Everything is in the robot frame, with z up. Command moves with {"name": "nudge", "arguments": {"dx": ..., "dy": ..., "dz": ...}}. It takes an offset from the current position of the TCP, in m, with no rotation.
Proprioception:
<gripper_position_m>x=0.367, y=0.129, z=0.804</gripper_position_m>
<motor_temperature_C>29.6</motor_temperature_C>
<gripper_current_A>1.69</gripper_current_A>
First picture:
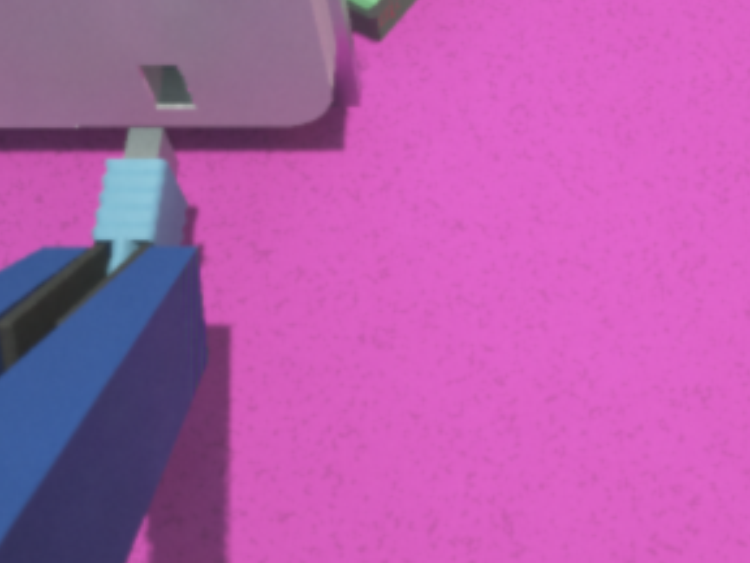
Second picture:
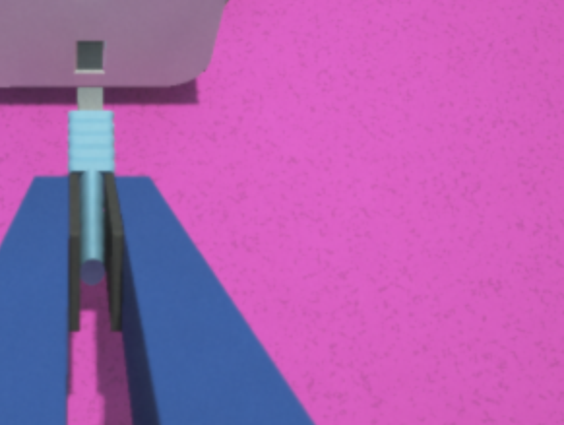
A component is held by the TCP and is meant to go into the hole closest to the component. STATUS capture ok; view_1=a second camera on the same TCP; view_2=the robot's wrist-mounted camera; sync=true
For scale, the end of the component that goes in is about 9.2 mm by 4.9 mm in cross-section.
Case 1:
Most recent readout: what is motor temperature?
29.6 C
